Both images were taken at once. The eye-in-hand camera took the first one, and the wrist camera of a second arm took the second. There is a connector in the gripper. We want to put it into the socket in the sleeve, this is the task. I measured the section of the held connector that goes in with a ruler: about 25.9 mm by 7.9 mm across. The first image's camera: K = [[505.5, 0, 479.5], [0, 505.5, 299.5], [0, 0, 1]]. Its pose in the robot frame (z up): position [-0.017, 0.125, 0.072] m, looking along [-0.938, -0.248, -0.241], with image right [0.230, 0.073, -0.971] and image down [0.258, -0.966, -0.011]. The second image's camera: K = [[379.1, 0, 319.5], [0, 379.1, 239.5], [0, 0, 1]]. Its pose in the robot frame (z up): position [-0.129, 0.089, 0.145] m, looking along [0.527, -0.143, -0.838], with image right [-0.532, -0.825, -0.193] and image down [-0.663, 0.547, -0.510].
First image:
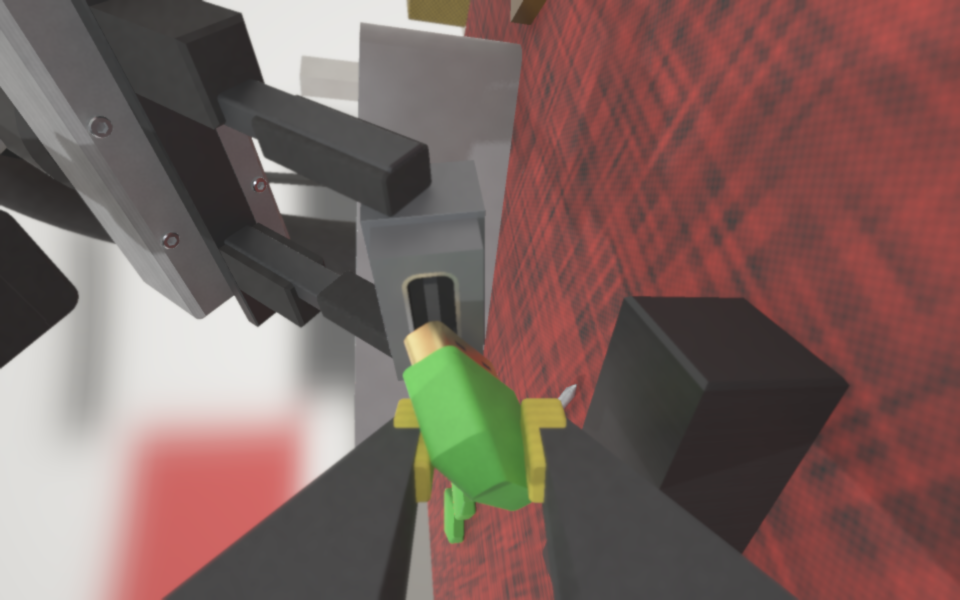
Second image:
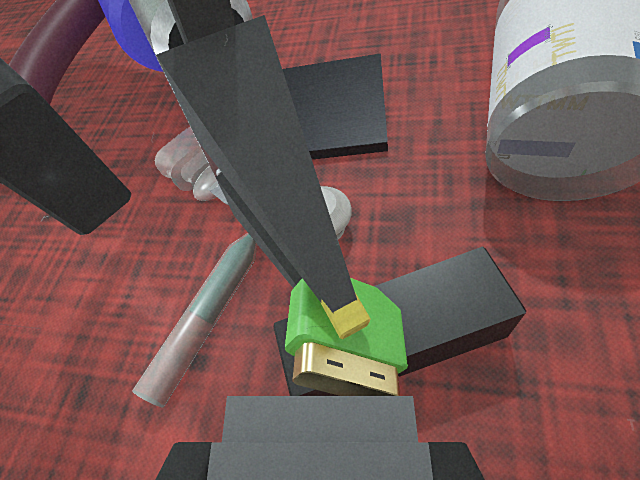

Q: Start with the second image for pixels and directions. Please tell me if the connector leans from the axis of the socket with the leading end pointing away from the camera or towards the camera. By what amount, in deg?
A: Towards, 13 degrees

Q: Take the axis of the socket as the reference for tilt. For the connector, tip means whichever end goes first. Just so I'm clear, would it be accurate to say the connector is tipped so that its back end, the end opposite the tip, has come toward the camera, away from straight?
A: No

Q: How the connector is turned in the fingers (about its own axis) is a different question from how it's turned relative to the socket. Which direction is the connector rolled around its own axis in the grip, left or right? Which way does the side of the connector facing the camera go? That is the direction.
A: Right

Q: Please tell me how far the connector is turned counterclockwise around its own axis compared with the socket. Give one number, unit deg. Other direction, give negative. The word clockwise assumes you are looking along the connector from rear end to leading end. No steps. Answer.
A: 28

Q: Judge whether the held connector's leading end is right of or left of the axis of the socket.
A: Right

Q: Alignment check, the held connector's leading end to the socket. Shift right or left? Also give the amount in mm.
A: Left, 6 mm

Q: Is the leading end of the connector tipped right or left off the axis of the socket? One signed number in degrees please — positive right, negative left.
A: -2

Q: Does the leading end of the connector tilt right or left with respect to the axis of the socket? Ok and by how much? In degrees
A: Left, 2 degrees

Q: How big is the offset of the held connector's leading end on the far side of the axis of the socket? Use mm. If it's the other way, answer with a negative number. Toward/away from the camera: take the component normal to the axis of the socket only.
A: 3

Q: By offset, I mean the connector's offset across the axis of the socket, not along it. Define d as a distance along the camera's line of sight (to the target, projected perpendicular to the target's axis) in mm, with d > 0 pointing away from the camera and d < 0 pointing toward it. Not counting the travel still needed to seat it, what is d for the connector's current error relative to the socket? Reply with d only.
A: 3
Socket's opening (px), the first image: [434, 323]
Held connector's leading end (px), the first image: [451, 353]
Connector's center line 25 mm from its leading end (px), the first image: [498, 469]
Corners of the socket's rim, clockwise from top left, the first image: [405, 278], [453, 273], [459, 360], [419, 364]
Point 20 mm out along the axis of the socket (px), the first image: [443, 416]
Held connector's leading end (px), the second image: [347, 390]
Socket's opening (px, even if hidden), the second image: [320, 402]
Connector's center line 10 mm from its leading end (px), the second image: [347, 349]
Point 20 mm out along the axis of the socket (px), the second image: [320, 314]
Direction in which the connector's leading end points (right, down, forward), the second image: [-0.04, 0.73, -0.68]
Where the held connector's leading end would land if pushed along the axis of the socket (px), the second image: [348, 403]
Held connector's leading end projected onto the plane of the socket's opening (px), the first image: [450, 342]
